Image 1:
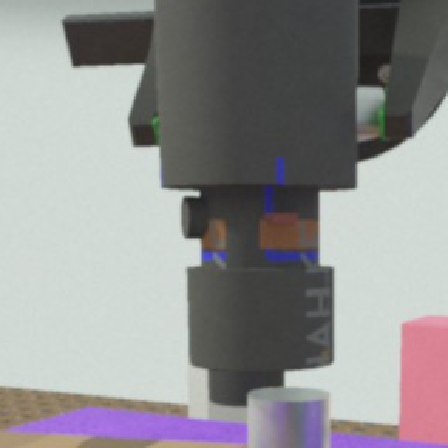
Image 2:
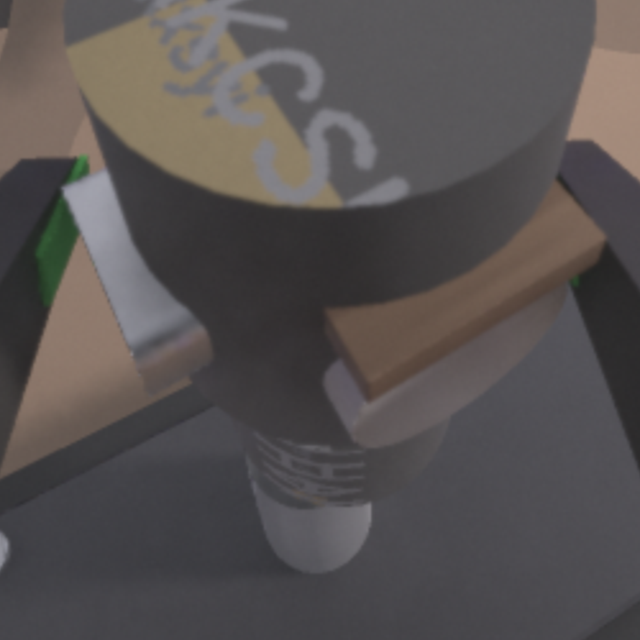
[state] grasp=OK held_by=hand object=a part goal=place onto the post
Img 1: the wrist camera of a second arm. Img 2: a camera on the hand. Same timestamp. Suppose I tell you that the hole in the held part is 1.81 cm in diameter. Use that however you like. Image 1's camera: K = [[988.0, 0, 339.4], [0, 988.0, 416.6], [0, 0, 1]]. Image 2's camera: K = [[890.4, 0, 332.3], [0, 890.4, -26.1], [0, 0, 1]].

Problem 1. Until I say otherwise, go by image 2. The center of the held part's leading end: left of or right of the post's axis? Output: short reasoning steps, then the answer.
Lower end at (340, 382), post at (307, 437)
Gap along the axis ≈ 6.9 mm
Pushed straight on, it lands at (341, 404)
Its miss has a component of 37.5 px right
Scale that way ≈ 7.57 px/mm
Offset = 37.5 / 7.57 = 5.0 mm
=> Right
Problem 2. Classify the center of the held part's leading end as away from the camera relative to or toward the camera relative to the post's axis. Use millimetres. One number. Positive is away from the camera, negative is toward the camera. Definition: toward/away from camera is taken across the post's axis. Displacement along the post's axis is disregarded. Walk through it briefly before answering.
Image 2: lower end at (340, 382), post at (307, 437)
Image 1: lower end at (262, 362), post at (289, 394)
Let g be the gap along the axis, d the offset away from image 2's camera, and s the offset to the right in image 2
s ≈ 5.0 mm
In image 2 it looks 5.5 mm out along the axis: 0.34 g + 0.94 d - 0.05 s = 5.5
In image 1 it looks 6.3 mm out along the axis: 0.98 g - 0.18 d + 0.02 s = 6.3
Solving: g = 7.0 mm, d = 3.6 mm
=> 3.6
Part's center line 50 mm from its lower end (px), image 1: (258, 99)
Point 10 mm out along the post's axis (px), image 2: (303, 407)
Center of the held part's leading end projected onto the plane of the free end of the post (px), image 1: (262, 396)
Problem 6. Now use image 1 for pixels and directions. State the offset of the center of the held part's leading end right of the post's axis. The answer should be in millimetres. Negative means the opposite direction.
-5.4
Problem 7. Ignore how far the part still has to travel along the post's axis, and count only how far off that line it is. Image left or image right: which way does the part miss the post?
Image left
